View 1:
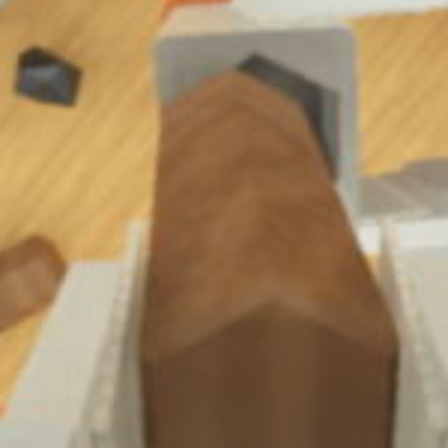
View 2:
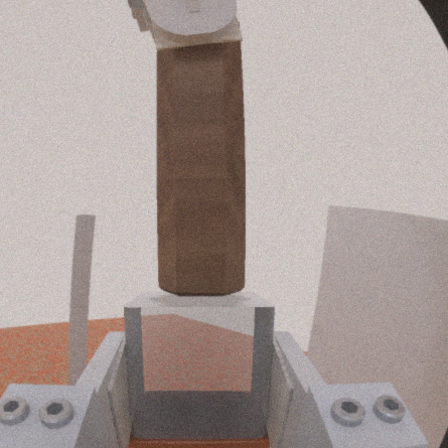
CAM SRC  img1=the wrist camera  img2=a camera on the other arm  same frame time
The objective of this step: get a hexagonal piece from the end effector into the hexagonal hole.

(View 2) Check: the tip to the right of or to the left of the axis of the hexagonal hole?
right
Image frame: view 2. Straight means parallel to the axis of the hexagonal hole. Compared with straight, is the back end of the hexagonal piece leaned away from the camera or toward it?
Toward the camera
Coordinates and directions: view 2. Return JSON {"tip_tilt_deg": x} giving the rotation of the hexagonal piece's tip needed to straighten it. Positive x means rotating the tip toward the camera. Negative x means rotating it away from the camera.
{"tip_tilt_deg": 2.8}
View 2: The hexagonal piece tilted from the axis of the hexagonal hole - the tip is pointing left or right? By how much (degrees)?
0.0°
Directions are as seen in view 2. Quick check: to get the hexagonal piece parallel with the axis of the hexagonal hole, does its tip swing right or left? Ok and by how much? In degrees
0.0°
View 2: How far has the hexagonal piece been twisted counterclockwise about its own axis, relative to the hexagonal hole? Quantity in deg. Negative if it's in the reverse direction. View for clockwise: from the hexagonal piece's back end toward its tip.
-2.5
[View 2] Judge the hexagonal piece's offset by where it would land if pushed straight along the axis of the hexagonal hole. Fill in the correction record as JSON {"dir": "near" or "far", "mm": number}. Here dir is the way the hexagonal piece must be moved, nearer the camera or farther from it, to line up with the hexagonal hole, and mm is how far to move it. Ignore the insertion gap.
{"dir": "near", "mm": 5}
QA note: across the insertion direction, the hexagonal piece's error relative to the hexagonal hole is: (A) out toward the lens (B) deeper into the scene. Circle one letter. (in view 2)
B
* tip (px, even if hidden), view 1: (230, 139)
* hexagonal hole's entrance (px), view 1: (260, 140)
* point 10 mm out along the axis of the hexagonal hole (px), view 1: (261, 158)
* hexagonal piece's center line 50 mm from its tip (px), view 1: (247, 253)
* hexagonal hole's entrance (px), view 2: (198, 298)
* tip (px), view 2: (201, 290)
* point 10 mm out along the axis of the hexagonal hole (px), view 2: (198, 261)
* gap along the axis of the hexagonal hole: 1 mm
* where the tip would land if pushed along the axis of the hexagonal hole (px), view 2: (201, 296)
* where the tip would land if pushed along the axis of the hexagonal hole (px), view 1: (230, 136)
